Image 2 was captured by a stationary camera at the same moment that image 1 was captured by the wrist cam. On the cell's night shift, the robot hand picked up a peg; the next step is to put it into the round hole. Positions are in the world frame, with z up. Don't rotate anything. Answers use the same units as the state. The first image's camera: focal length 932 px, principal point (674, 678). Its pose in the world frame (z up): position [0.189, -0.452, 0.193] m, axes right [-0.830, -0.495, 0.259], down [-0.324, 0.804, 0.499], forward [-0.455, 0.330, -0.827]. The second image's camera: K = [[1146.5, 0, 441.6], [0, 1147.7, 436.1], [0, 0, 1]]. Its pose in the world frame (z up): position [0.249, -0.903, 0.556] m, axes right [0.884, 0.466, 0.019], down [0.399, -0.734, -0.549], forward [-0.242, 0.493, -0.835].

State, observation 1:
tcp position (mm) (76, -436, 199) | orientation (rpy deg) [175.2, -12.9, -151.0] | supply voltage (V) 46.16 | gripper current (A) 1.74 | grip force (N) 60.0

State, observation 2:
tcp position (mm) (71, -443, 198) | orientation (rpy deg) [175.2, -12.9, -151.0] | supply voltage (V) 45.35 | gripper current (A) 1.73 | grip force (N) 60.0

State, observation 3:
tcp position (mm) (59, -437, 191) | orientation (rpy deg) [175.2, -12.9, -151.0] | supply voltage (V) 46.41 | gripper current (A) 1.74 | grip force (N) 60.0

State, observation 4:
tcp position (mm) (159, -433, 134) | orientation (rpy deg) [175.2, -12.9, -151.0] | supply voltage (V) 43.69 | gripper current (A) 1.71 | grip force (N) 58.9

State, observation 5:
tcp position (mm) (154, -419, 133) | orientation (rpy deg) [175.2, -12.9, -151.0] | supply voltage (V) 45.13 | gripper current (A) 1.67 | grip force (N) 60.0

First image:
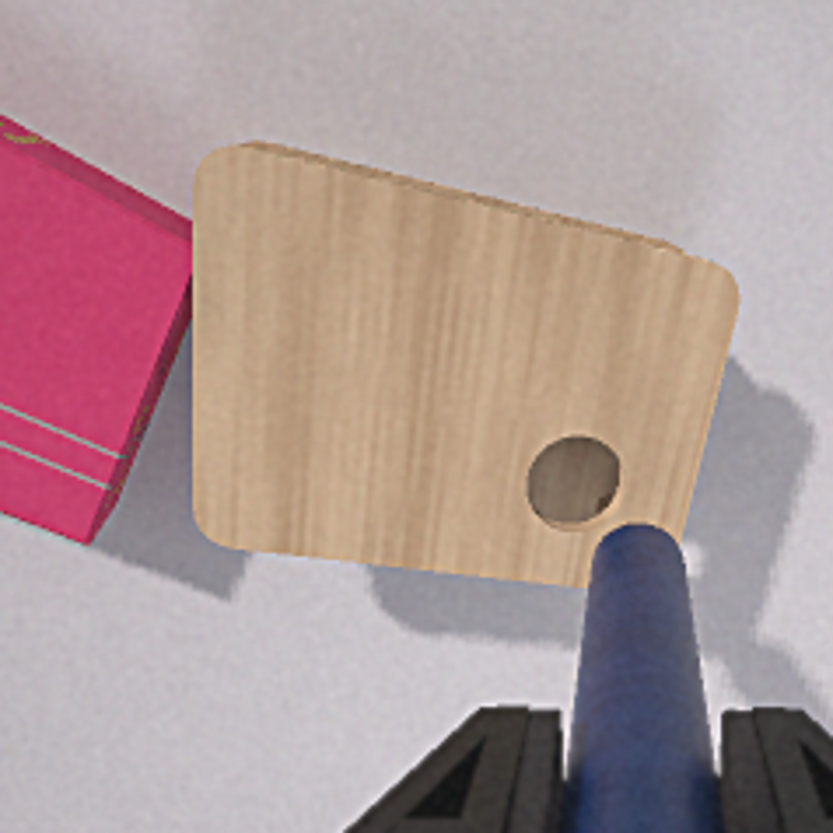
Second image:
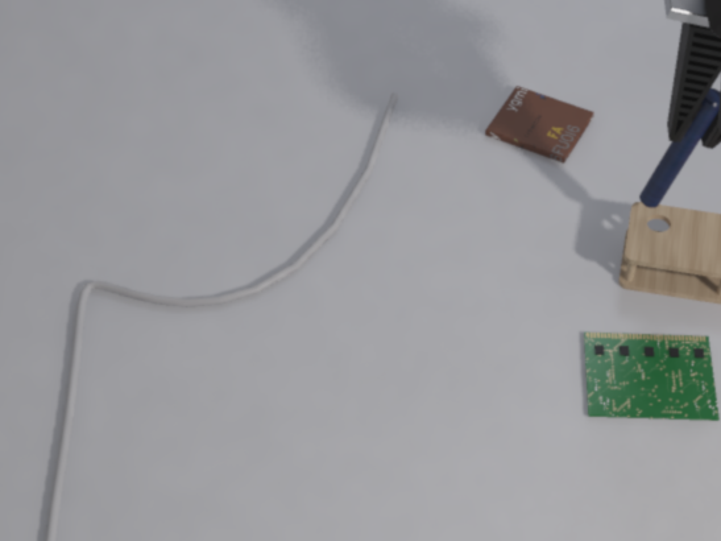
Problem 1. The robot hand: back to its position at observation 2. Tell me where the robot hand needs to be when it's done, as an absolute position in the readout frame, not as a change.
(71, -443, 198)
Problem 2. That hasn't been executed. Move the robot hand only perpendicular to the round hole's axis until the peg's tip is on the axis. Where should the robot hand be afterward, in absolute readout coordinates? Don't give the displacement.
(164, -423, 133)
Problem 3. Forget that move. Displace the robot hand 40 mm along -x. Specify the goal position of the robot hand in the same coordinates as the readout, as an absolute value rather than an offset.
(114, -419, 133)
